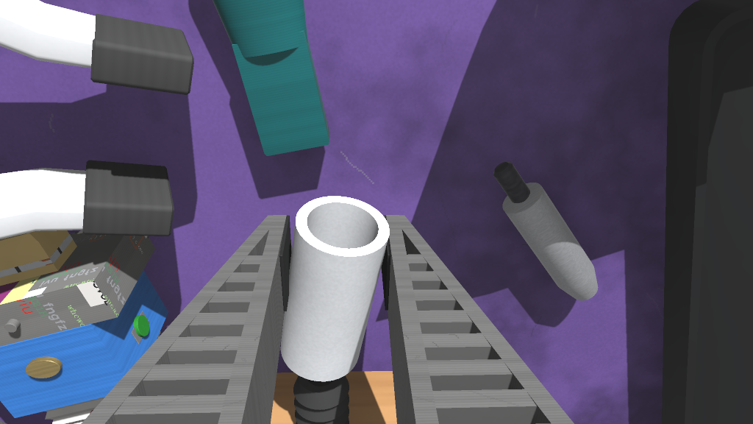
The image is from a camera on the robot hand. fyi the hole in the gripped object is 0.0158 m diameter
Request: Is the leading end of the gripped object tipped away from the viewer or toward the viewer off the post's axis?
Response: Away

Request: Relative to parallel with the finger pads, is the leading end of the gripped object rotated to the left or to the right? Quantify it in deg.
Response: 8.4 deg left

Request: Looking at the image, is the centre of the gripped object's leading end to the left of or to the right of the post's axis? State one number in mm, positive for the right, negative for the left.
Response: 0.0

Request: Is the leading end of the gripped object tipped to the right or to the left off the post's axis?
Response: Left
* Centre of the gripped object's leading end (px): (320, 348)
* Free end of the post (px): (321, 375)
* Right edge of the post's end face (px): (343, 374)
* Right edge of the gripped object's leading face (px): (358, 349)
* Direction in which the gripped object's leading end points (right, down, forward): [-0.18, 0.78, 0.59]
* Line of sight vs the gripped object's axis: 39.0 deg
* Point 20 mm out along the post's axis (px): (319, 317)
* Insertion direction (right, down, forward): [-0.02, 0.87, 0.48]
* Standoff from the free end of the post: 9.6 mm
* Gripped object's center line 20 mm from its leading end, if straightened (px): (318, 287)
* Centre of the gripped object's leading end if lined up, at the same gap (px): (320, 348)
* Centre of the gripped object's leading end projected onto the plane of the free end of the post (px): (321, 375)
